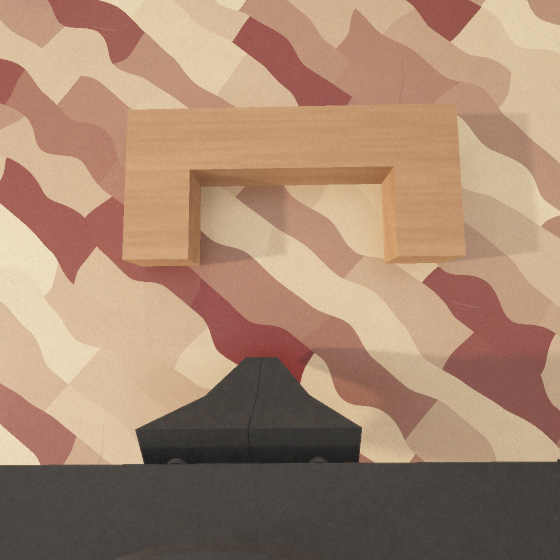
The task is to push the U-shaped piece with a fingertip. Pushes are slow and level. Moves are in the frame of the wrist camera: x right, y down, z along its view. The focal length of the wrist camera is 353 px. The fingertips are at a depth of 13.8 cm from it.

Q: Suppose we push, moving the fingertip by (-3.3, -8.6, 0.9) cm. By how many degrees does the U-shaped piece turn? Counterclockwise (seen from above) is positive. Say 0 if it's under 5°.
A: -22

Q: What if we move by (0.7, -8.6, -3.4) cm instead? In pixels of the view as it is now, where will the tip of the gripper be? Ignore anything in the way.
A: (280, 95)

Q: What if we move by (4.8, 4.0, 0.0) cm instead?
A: (384, 465)

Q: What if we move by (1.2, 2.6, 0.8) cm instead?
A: (291, 421)
